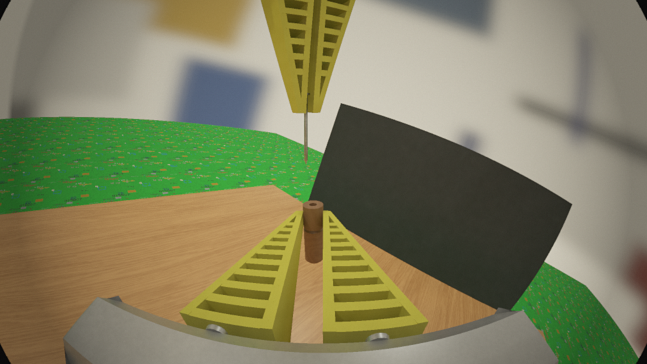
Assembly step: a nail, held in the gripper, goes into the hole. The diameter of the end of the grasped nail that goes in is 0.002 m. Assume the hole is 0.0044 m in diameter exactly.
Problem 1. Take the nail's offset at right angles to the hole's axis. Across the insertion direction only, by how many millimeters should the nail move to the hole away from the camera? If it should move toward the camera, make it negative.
-3 mm
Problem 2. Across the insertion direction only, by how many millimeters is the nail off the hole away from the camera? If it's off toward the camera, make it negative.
+3 mm
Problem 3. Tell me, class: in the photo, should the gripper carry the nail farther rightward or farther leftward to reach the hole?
It should carry it farther rightward.
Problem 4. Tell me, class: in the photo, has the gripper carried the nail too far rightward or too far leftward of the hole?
It has carried it too far leftward.
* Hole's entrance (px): (312, 204)
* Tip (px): (306, 164)
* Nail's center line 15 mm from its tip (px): (305, 136)
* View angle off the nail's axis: 74 degrees
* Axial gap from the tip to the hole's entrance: 23 mm
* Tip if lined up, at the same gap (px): (312, 165)
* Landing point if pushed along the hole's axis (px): (306, 202)
